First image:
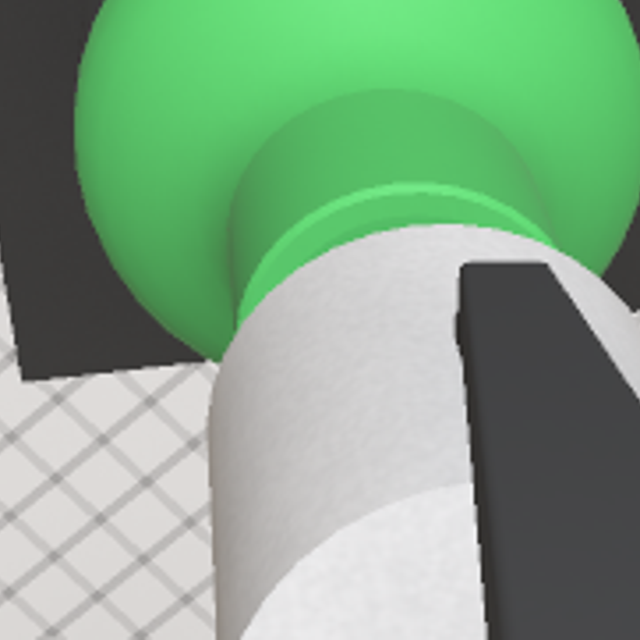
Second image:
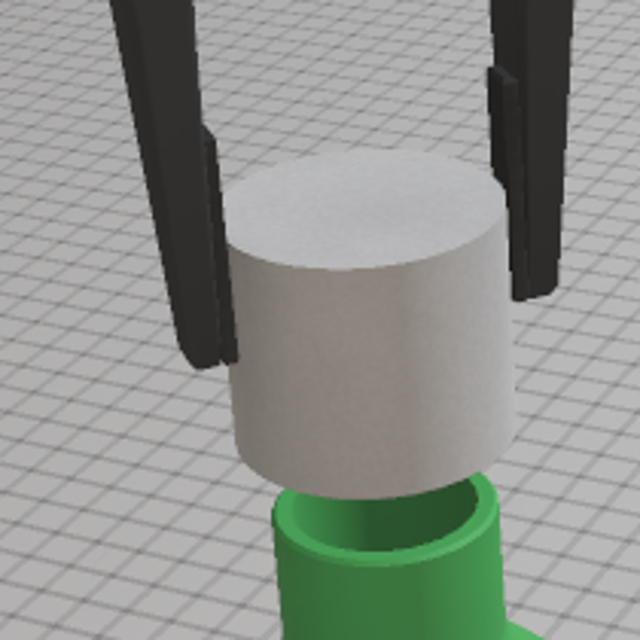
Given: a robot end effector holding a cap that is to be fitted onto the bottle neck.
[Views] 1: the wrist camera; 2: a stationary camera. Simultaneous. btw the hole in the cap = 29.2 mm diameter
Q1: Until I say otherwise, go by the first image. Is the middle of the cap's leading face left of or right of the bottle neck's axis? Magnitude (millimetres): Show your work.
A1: Leading end at (435, 430), bottle neck at (411, 346)
Gap along the axis ≈ 10.4 mm
Pushed straight on, it lands at (416, 351)
Its miss has a component of 3.7 px right
Scale that way ≈ 12.71 px/mm
Offset = 3.7 / 12.71 = 0.3 mm
Answer: 0.3 mm right

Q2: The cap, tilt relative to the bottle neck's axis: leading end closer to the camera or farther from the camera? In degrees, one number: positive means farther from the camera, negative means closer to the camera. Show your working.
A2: Leading end at (435, 430)
20 mm back along its center line: (482, 618)
If it were straight, that would be at (481, 620)
The difference has a component of 1.4 px closer to the camera
At about 13.47 px/mm, that's 1.4 / 13.47 = 0.1 mm
Its tail end leans asin(0.1 / 20) = 0° that way
Answer: 0
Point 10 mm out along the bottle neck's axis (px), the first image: (429, 421)
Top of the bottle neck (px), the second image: (384, 503)
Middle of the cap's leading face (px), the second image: (376, 430)
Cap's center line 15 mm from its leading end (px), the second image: (368, 318)
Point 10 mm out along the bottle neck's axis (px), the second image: (379, 431)
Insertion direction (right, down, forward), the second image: [0.05, 0.89, 0.45]
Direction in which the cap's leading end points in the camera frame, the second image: [0.05, 0.89, 0.45]
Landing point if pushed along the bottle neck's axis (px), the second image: (382, 505)

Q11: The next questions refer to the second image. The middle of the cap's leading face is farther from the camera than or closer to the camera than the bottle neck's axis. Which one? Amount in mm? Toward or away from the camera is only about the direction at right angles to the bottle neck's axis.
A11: 0.5 mm closer
